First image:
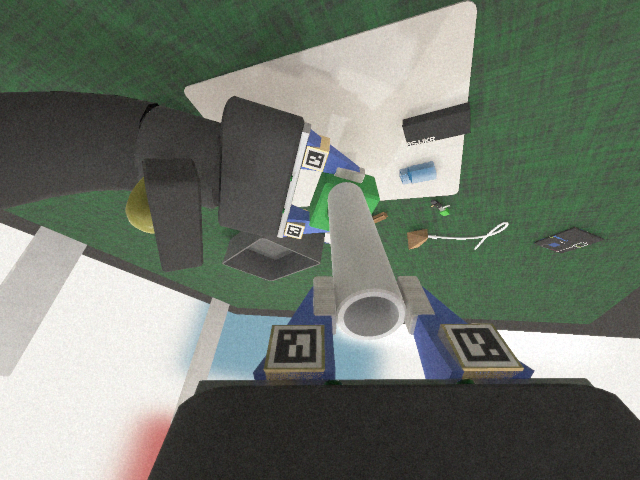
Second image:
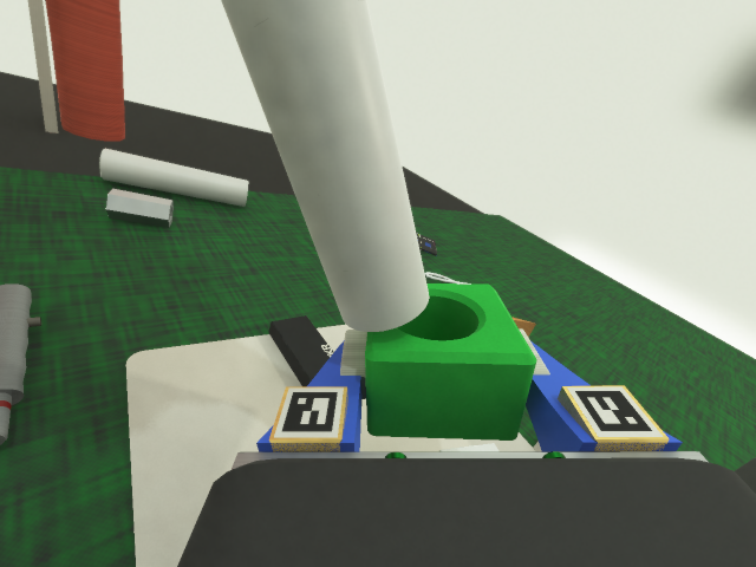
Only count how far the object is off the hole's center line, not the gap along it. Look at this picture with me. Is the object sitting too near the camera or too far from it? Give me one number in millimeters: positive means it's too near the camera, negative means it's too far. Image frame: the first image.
+17.6 mm

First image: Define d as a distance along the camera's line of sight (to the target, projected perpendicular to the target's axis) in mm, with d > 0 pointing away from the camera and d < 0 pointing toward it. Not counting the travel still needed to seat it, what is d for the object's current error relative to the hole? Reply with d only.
-17.6

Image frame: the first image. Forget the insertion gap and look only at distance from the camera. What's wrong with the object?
Too close to the camera.

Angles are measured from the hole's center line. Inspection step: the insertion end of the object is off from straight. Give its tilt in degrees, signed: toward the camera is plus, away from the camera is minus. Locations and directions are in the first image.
-14°

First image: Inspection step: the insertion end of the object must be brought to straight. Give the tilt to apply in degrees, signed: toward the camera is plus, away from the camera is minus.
14°

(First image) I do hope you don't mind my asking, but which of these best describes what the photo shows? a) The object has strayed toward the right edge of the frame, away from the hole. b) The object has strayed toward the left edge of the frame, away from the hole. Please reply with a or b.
a

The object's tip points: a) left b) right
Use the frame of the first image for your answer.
a
